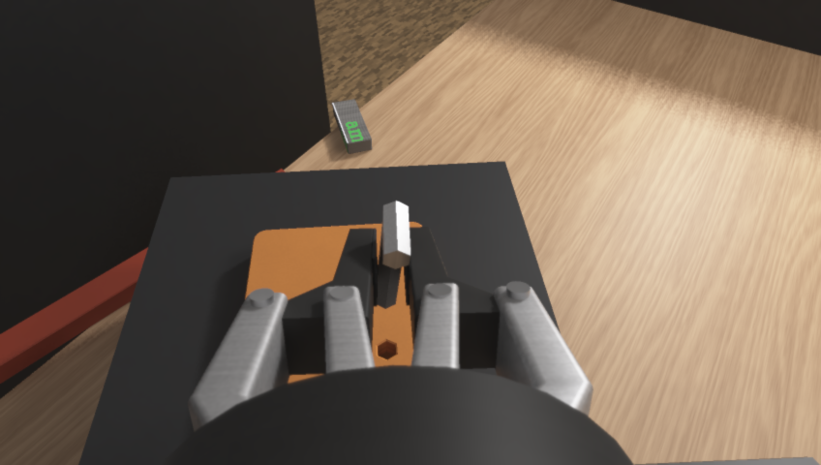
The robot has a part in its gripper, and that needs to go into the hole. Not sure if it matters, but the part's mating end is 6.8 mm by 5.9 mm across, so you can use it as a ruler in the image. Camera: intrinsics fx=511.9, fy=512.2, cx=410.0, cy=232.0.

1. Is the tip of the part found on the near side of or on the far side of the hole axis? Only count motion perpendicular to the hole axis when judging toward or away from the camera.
Near side

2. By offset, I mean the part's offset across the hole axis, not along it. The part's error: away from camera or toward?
Toward the camera.

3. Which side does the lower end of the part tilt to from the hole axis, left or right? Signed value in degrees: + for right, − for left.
-5

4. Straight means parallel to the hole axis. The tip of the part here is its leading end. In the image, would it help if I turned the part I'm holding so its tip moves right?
Yes
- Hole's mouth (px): (386, 349)
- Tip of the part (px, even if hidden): (385, 299)
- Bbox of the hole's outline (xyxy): [377, 340, 396, 358]
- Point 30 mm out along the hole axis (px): (384, 300)
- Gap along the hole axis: 37.9 mm
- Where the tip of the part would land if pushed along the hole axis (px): (387, 362)
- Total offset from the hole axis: 4.9 mm
